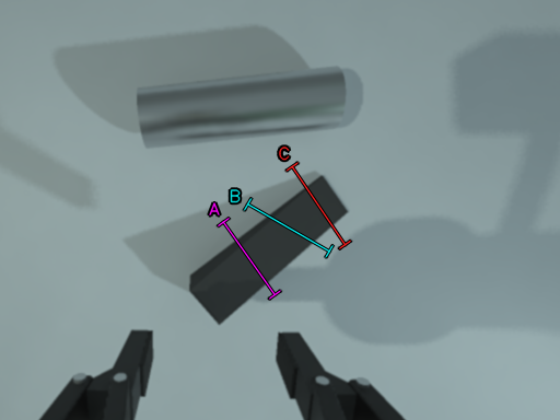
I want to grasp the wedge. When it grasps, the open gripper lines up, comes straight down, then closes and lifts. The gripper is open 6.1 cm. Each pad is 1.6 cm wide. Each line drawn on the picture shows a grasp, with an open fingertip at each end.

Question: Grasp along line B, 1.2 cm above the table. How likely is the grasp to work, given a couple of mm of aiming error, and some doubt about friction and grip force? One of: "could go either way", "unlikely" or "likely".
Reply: unlikely
